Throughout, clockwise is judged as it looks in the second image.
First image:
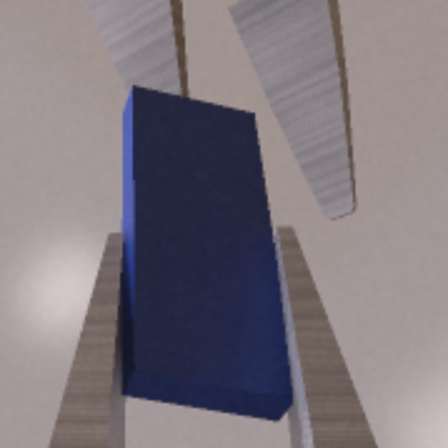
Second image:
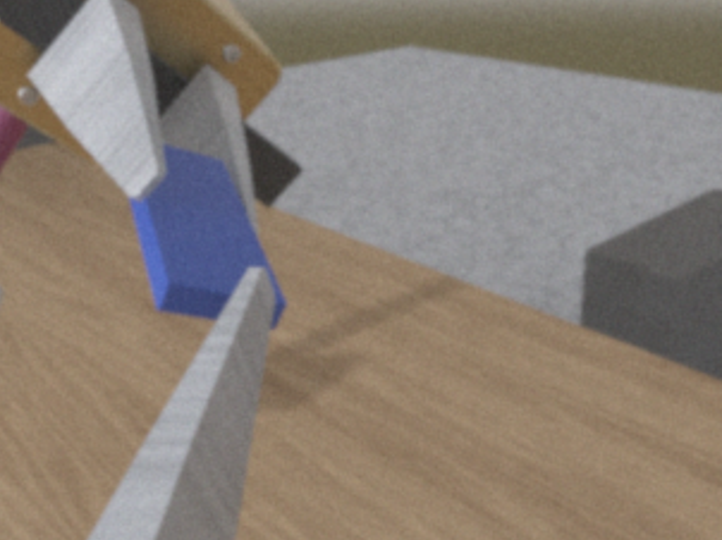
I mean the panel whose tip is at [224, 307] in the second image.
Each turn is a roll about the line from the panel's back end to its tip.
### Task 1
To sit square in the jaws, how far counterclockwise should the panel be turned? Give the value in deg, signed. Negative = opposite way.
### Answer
-21
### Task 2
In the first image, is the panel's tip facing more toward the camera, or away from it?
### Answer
Away
